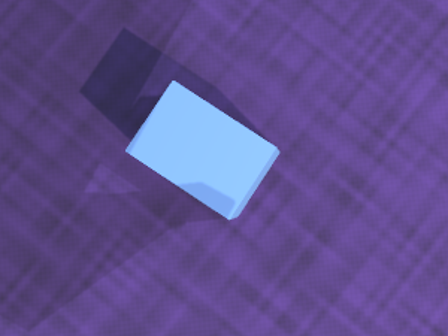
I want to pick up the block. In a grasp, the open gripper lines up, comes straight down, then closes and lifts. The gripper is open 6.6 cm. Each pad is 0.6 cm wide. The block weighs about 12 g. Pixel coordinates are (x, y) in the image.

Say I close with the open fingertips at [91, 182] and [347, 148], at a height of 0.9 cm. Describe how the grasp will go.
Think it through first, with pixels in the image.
Way in: clear.
The fingers overlap it by 1.3 cm from their tips.
Width at the pads: 3.4 cm
Once gripped, the pads press on it about 10° from head-on.
Weight: about 12 g
Center of mass: [207, 151], 0.5 cm horizontally from the middle of where it's gripped
The pads can hold that.
Answer: It's held firmly, and lifts cleanly.
